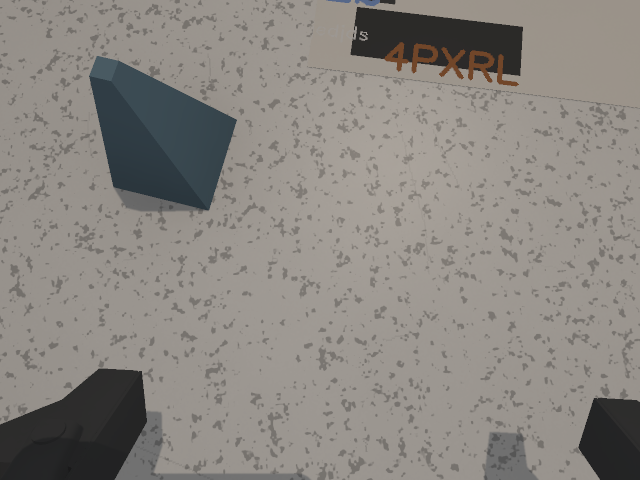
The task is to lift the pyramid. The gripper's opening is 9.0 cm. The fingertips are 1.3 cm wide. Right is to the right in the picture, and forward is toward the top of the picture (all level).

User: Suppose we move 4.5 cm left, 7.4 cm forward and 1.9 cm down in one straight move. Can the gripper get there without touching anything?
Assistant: Yes
